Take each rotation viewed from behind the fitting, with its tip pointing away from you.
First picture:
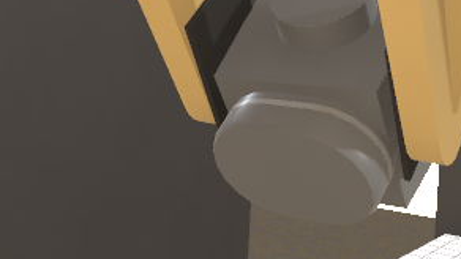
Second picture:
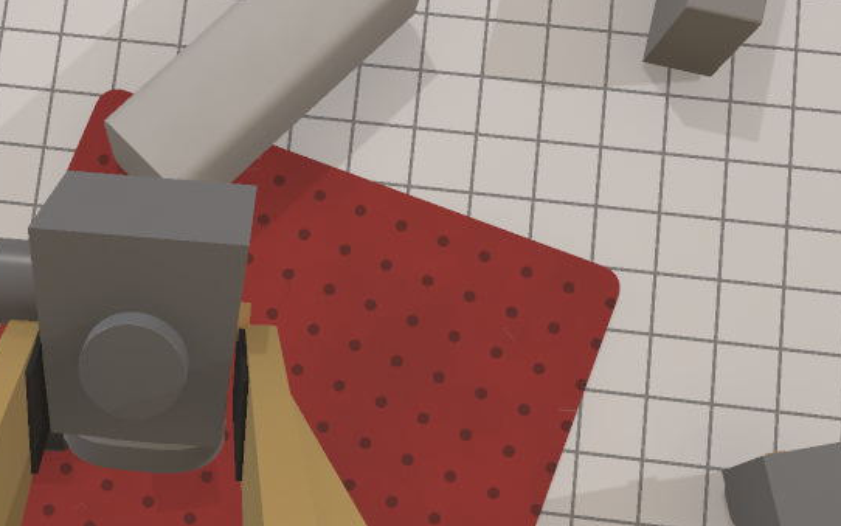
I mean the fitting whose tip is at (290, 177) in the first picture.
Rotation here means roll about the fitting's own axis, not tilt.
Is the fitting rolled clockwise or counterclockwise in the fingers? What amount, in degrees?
4.5° clockwise
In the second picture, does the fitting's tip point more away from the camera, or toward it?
away
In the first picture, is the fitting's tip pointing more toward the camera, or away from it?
toward
